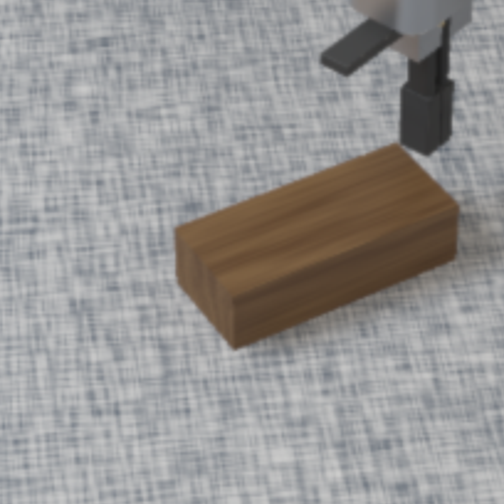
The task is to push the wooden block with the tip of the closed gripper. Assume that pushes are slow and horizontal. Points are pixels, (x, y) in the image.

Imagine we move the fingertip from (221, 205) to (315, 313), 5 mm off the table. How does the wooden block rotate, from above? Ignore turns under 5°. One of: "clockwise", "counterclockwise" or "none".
counterclockwise
